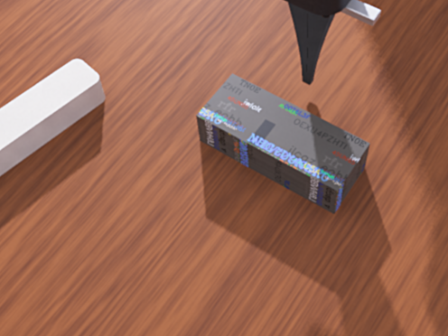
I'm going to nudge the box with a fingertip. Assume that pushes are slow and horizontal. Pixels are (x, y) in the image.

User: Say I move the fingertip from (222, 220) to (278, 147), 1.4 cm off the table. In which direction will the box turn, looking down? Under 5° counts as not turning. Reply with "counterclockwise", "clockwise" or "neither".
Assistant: neither
